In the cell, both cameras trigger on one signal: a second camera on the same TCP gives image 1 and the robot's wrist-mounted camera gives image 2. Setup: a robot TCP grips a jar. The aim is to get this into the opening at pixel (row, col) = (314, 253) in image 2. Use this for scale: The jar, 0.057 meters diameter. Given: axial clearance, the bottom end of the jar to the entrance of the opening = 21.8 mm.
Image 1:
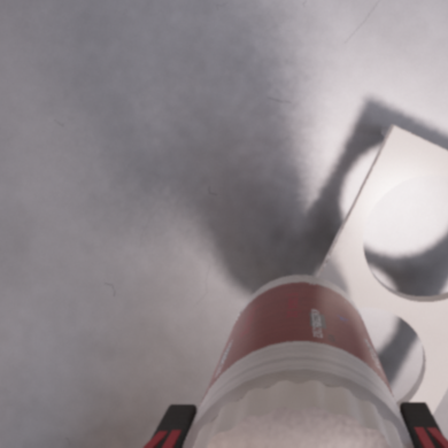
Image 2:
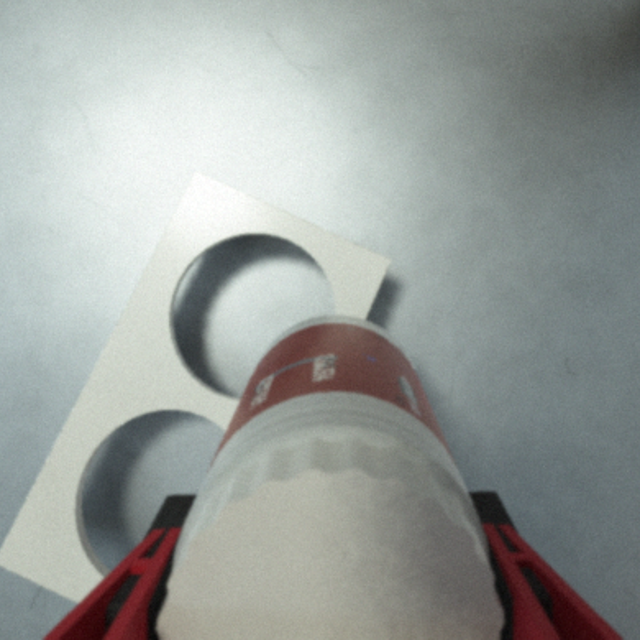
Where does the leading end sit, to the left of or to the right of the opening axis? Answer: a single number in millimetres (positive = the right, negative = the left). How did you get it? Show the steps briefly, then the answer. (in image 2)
Leading end at (334, 398), opening at (253, 314)
Gap along the axis ≈ 21.8 mm
Pushed straight in, it lands at (334, 390)
Its miss has a component of 82.6 px to the right
Scale that way ≈ 2.7 px/mm
Offset = 82.6 / 2.7 = 30.6 mm
Answer: 30.6
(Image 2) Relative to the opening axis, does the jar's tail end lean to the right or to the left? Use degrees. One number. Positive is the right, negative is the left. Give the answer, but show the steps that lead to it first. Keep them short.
Leading end at (334, 398)
50 mm back along its center line: (334, 463)
If it were straight, that would be at (335, 424)
The difference has a component of 1.4 px to the left
At about 3.91 px/mm, that's 1.4 / 3.91 = 0.4 mm
Its tail end leans asin(0.4 / 50) = 0° that way
Answer: 0
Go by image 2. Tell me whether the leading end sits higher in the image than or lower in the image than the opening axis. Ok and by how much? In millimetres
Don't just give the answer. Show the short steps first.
Leading end at (334, 398), opening at (253, 314)
Gap along the axis ≈ 21.8 mm
Pushed straight in, it lands at (334, 390)
Its miss has a component of 75.4 px toward the bottom of the picture
Scale that way ≈ 2.77 px/mm
Offset = 75.4 / 2.77 = 27.2 mm
Answer: Lower, 27.2 mm
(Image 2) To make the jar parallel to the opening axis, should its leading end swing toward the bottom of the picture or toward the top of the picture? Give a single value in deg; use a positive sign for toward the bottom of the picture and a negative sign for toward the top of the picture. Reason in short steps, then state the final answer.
Leading end at (334, 398)
50 mm back along its center line: (334, 463)
If it were straight, that would be at (335, 424)
The difference has a component of 39.9 px toward the bottom of the picture
At about 4.13 px/mm, that's 39.9 / 4.13 = 9.7 mm
Its tail end leans asin(9.7 / 50) = 11° that way, so its leading end points toward the top of the picture
Answer: 11
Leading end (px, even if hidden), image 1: (299, 339)
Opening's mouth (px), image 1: (362, 366)
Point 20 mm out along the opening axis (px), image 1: (367, 392)
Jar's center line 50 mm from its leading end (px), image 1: (299, 394)
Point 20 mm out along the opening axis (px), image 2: (246, 315)
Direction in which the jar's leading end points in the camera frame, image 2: [-0.04, -0.01, 1.00]
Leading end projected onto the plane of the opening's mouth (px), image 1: (300, 314)
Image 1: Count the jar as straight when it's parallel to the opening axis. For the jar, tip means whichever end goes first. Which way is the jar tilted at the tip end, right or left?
Left
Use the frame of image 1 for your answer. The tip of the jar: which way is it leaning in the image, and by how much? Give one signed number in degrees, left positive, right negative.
2°
